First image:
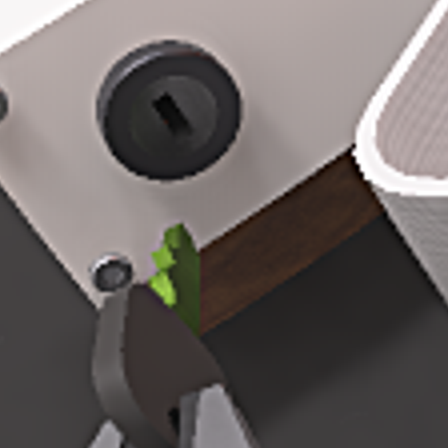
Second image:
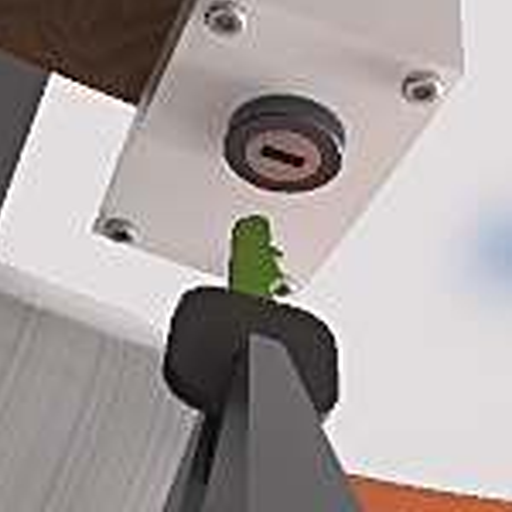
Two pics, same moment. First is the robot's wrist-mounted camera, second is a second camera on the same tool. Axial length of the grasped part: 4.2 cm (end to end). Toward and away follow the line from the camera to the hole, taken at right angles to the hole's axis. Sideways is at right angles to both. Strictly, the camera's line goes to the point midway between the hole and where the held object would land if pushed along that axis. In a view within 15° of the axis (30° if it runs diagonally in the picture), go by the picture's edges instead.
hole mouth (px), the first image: [173, 117]
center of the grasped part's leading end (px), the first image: [177, 231]
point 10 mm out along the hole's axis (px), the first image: [189, 140]
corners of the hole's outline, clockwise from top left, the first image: [151, 102], [168, 91], [195, 132], [178, 143]
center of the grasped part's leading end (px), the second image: [258, 221]
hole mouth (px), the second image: [282, 156]
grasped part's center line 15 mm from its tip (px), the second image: [256, 279]
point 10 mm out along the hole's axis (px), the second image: [275, 197]
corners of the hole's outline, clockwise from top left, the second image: [264, 144], [307, 158], [300, 168], [258, 154]
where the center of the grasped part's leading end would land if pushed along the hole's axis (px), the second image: [277, 120]
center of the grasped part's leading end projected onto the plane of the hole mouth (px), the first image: [141, 167]
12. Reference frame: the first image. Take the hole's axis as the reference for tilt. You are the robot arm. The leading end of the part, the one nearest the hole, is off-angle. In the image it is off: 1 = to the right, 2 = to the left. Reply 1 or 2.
1
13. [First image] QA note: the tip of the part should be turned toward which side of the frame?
Left
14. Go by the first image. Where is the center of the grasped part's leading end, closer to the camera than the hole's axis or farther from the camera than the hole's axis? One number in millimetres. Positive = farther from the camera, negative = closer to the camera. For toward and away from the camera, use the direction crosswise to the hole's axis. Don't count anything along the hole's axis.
4.5
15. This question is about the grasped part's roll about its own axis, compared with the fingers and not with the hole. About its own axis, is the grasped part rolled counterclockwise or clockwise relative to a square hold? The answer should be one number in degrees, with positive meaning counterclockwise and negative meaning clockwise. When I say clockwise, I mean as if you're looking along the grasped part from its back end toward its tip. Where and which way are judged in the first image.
6
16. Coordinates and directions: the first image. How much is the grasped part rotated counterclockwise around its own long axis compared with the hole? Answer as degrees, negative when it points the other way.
2
